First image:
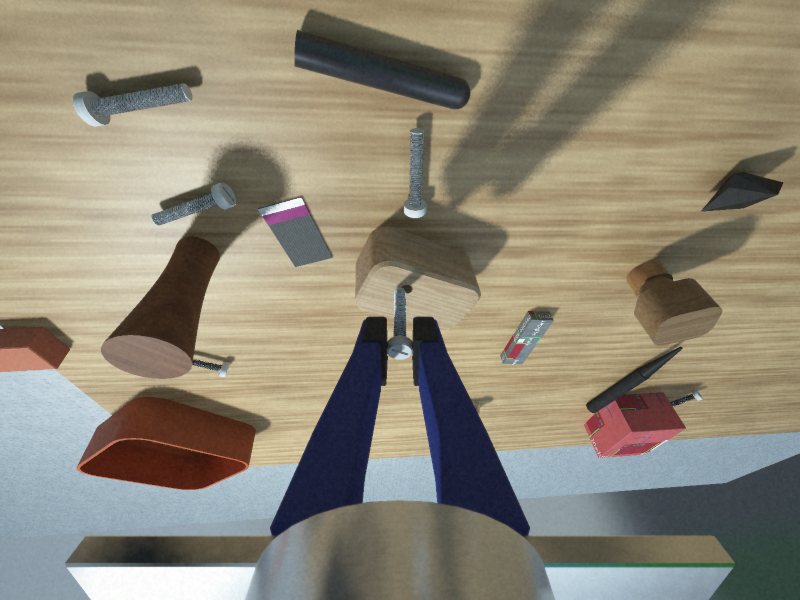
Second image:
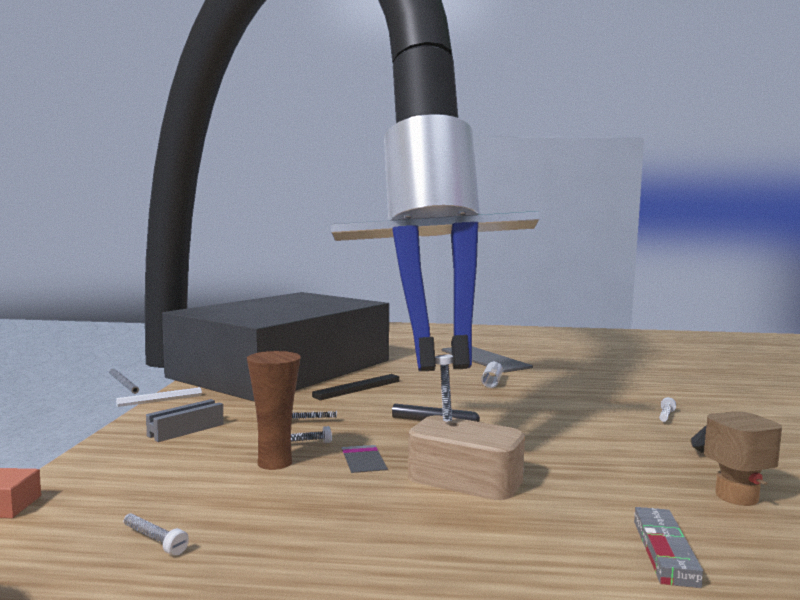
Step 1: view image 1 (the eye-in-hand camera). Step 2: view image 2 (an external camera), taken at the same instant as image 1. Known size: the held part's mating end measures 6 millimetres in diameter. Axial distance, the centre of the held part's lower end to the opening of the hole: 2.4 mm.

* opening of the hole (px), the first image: [406, 289]
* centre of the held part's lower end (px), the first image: [399, 291]
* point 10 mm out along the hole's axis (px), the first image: [408, 303]
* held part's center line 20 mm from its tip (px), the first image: [399, 319]
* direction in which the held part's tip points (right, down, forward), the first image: [0.00, -0.67, 0.75]
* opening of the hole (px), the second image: [453, 424]
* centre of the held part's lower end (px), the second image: [447, 420]
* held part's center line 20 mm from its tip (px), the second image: [445, 388]
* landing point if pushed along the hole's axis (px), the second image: [447, 424]
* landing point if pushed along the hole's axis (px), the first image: [399, 288]

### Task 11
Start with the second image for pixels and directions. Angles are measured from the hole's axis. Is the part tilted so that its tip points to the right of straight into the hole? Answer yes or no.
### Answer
yes

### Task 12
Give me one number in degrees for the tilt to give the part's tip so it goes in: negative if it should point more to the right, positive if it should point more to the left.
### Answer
+5°

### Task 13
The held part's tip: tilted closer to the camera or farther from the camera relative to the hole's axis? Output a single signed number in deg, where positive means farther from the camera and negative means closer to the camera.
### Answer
-6

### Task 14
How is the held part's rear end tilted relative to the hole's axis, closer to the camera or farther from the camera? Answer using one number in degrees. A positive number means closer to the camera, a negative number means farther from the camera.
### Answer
-6

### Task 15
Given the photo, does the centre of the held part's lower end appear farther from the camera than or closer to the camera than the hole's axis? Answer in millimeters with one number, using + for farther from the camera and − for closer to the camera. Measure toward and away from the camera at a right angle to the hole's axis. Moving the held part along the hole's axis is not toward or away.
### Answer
1

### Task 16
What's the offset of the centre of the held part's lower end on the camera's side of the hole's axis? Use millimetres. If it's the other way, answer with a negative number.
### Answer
-1
